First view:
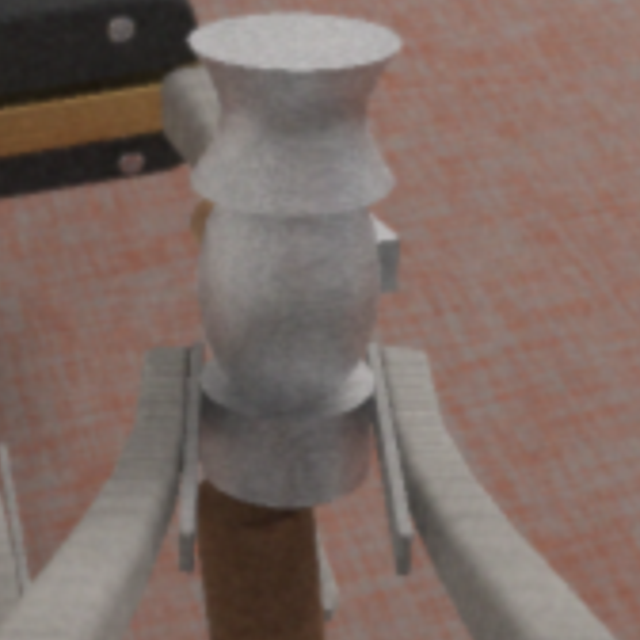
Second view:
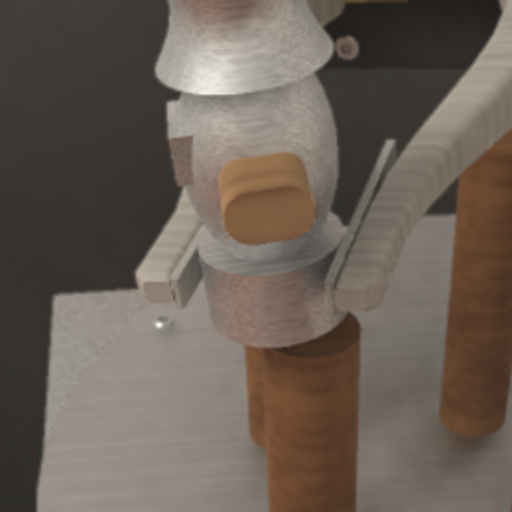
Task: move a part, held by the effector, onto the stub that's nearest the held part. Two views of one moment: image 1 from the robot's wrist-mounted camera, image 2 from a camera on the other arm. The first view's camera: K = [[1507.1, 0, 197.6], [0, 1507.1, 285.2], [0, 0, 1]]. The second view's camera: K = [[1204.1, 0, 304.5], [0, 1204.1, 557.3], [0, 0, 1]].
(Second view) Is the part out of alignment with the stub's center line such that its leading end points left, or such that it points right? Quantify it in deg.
Right, 6°

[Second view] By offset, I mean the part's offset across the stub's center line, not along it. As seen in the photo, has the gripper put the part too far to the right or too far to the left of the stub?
It has put it too far to the left.

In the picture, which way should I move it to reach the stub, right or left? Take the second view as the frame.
right

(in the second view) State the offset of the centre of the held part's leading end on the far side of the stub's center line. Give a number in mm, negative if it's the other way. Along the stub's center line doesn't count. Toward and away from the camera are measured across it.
0.2
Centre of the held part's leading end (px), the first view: [285, 463]
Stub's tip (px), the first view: [251, 493]
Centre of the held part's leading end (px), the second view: [280, 309]
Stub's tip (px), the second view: [311, 329]
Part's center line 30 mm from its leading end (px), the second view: [249, 93]
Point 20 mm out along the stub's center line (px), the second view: [310, 196]
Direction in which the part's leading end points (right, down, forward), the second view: [0.11, 0.72, 0.68]
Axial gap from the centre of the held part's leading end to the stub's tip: 3.1 mm
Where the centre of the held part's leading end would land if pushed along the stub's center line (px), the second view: [281, 328]
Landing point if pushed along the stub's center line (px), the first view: [287, 487]

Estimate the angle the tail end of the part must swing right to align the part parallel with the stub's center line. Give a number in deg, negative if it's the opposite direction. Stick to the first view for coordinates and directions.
-6

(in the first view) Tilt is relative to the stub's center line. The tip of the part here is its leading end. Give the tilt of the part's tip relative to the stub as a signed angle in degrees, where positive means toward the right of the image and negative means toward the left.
-6°
